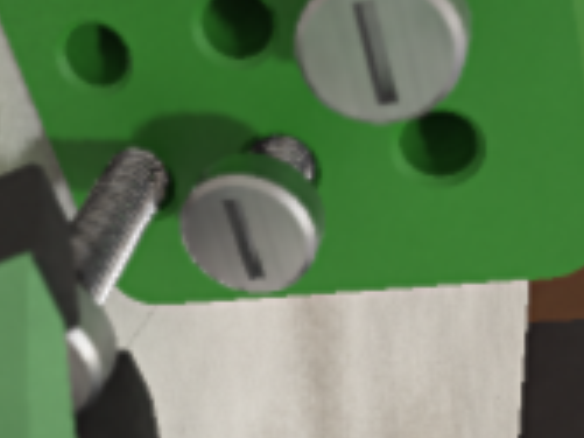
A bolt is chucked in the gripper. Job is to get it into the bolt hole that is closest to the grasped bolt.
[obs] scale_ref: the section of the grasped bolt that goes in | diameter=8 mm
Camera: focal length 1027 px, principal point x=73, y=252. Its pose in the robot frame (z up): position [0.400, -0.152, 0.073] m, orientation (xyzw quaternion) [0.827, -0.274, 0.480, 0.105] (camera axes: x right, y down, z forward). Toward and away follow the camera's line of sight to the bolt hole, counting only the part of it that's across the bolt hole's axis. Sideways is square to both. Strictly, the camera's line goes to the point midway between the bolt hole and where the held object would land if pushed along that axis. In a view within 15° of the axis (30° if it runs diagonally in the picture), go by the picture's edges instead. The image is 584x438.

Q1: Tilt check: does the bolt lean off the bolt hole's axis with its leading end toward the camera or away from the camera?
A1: away
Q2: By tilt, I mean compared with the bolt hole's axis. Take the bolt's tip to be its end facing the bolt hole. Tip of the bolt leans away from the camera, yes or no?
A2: Yes
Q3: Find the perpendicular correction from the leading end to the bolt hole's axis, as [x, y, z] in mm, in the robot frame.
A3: [0.0, -3.0, -1.3]
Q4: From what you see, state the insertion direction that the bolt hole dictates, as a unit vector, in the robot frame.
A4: [1.00, 0.00, 0.00]
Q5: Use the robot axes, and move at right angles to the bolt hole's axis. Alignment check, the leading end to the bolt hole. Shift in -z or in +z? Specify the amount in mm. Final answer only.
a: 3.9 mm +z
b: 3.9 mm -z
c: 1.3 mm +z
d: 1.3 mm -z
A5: d
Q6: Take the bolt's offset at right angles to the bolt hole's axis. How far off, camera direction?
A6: 3.0 mm too close to the camera.
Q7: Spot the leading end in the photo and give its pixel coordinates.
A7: x=138, y=175
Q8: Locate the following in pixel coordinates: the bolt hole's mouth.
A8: x=142, y=188
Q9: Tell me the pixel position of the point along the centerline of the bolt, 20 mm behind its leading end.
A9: x=85, y=264
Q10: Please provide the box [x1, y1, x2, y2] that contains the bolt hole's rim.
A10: [112, 160, 173, 215]
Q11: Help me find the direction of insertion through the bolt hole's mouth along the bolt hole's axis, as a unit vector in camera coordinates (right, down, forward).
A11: [0.39, -0.55, 0.74]
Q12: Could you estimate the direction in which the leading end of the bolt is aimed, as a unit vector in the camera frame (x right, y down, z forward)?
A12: [0.34, -0.55, 0.76]
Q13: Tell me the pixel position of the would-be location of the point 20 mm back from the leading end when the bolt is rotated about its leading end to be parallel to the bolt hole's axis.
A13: x=76, y=265
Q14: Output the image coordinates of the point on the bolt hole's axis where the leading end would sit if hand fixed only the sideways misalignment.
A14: x=136, y=196
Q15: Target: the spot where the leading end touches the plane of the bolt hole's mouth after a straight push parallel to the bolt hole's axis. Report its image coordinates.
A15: x=143, y=166
